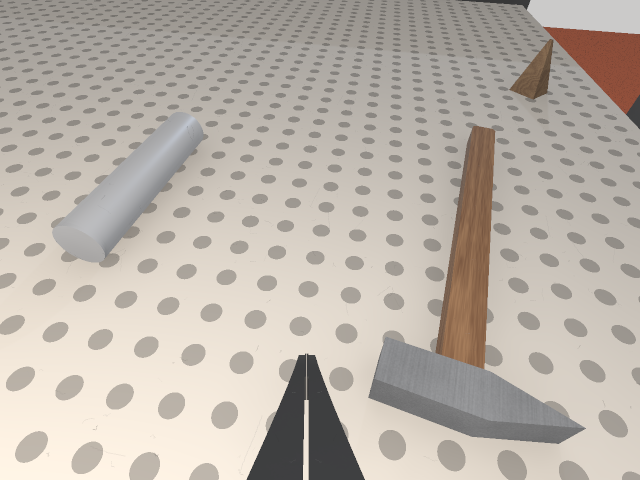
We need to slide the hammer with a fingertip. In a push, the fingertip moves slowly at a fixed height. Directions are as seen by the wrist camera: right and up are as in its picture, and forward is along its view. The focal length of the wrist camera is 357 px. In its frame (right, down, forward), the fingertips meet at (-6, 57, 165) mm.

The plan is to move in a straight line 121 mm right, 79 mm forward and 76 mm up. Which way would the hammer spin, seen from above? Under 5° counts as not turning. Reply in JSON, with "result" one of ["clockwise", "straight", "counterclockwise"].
{"result": "clockwise"}

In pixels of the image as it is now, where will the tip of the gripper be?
(488, 212)

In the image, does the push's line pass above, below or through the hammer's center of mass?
Above it

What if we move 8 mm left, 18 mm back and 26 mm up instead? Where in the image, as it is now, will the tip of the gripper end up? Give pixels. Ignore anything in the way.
(285, 315)

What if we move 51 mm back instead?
(301, 418)
